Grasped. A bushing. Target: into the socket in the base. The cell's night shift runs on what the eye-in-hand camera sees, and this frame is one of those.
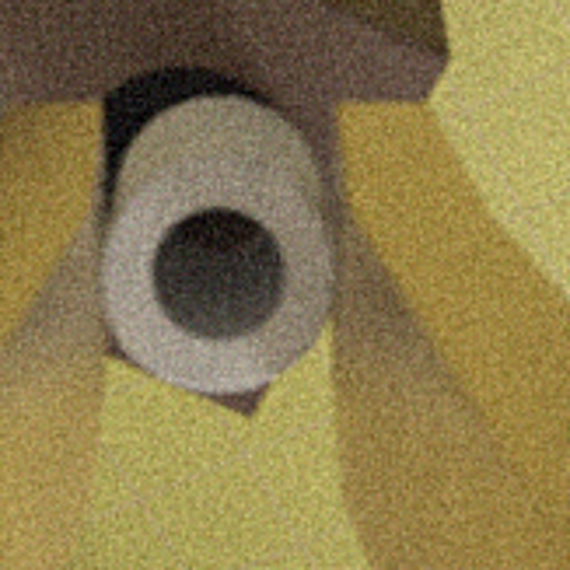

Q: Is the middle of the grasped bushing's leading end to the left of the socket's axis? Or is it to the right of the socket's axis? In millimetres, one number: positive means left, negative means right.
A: -3
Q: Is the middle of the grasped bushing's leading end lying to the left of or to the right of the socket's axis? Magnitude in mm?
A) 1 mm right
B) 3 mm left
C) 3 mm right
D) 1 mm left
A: C
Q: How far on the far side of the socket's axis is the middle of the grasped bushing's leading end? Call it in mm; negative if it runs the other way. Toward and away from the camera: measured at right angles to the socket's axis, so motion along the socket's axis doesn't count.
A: 1
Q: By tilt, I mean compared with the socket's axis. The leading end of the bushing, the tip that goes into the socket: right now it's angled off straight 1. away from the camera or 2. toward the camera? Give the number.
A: 1
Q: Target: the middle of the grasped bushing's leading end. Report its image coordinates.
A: [219, 198]
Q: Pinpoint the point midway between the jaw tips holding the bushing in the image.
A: [218, 242]
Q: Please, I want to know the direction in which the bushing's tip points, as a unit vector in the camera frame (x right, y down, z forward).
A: [0.02, -0.13, 0.99]
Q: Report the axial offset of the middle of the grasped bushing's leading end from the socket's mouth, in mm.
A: 3 mm
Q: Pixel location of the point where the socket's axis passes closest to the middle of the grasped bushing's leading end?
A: [182, 185]
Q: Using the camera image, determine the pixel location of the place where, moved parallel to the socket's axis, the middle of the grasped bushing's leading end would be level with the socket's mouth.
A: [219, 179]
